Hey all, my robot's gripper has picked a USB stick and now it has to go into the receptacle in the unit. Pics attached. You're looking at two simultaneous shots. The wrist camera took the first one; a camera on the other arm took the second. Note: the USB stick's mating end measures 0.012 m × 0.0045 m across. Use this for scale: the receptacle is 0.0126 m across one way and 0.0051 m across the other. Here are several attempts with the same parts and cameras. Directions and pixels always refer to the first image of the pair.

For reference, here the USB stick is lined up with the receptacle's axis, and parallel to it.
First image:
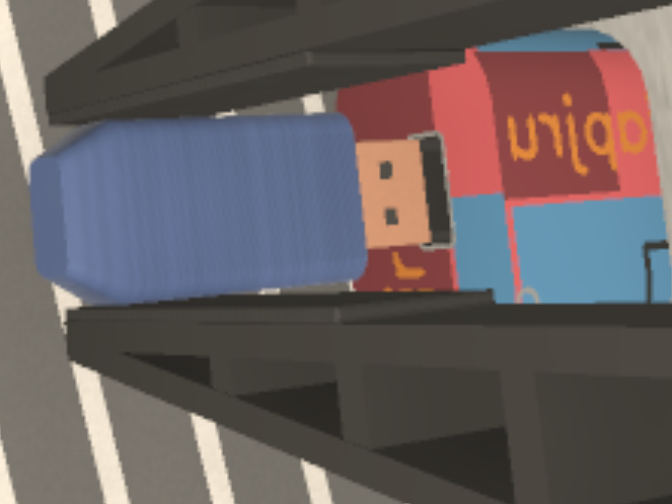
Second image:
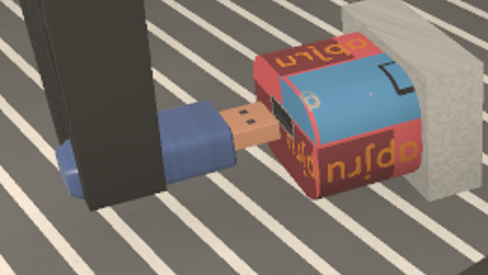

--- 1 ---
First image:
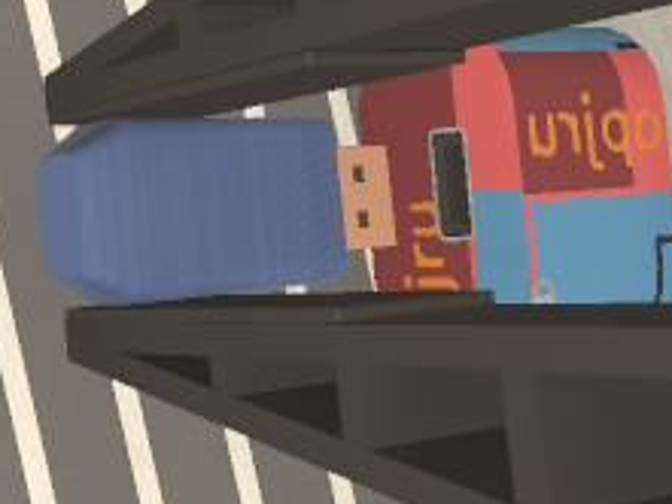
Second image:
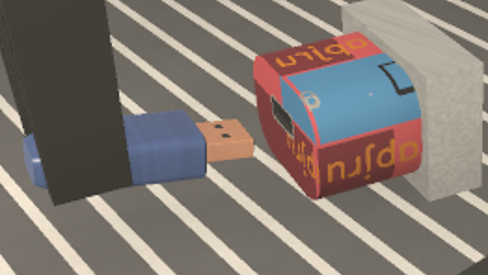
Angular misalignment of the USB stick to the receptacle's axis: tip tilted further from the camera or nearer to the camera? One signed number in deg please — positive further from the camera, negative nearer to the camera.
+9
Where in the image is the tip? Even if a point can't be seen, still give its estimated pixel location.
(377, 196)

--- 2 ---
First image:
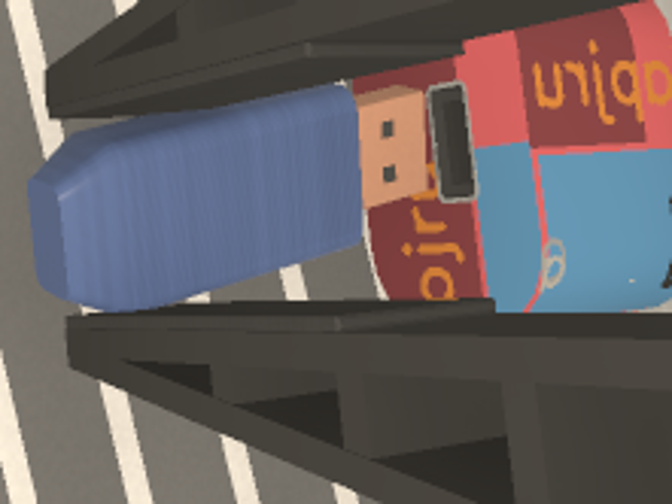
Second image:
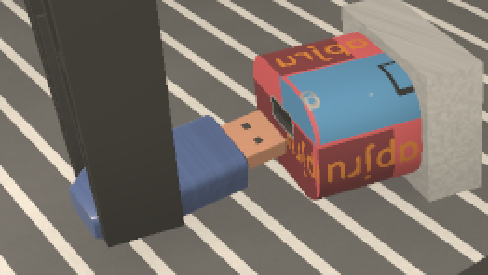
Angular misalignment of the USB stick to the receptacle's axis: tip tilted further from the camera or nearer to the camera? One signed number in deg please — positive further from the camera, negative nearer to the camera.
-3
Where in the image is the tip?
(412, 137)

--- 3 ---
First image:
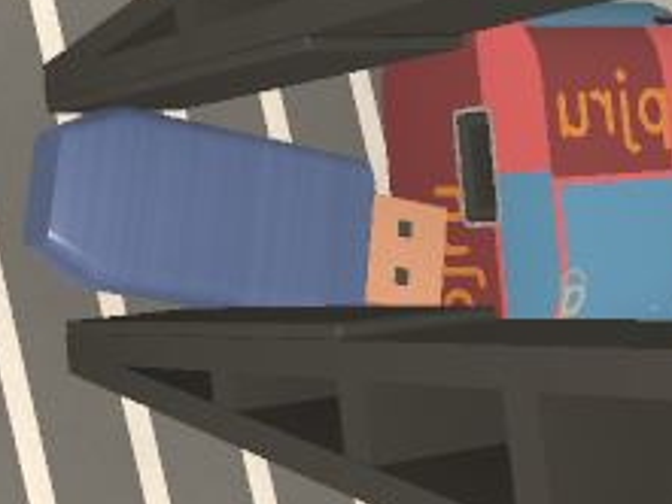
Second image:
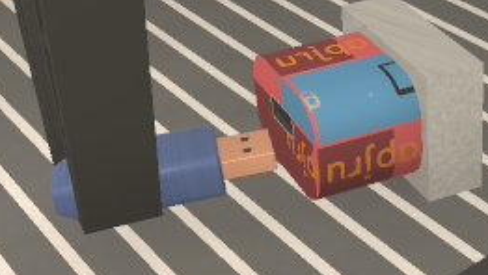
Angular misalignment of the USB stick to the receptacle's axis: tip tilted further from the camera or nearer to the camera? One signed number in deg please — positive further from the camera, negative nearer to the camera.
-3
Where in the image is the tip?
(432, 261)

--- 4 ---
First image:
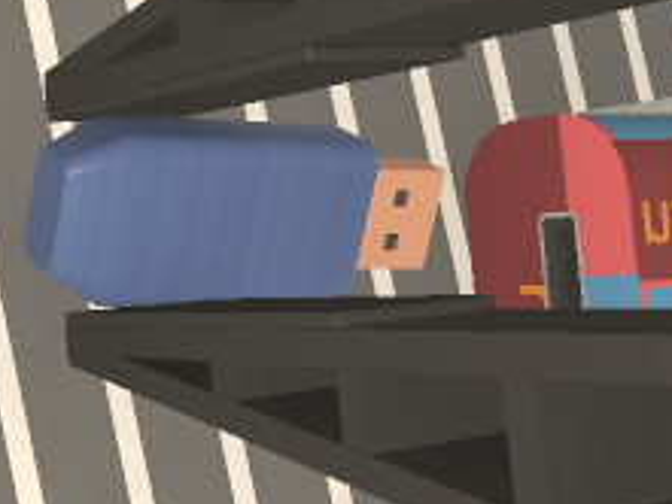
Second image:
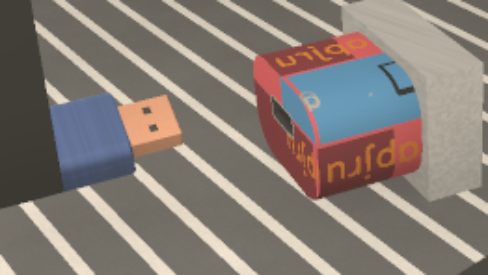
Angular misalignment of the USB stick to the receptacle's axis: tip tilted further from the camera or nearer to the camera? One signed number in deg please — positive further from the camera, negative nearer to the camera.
-1
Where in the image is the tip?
(423, 213)

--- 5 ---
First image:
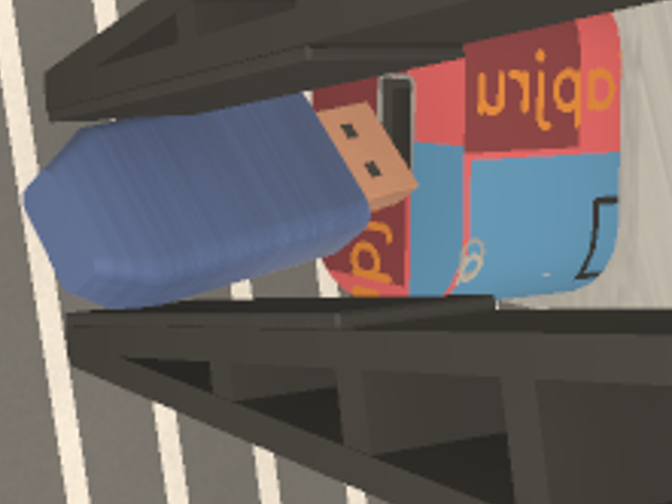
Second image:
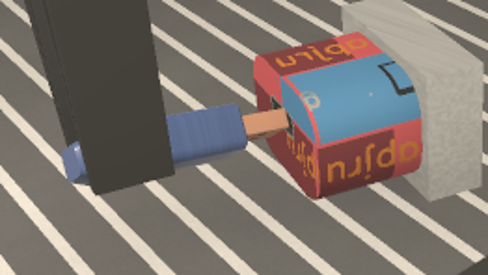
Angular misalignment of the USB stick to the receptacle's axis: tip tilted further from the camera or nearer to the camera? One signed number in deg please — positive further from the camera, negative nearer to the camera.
+6
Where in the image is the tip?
(382, 152)
